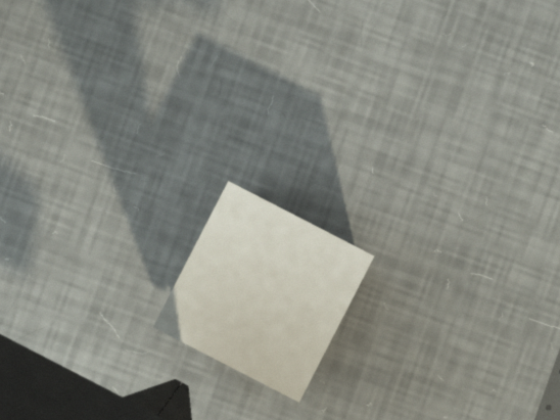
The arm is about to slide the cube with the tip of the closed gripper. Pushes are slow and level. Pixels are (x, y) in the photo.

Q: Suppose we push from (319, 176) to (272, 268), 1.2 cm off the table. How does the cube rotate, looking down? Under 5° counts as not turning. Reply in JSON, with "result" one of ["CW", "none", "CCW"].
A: {"result": "none"}
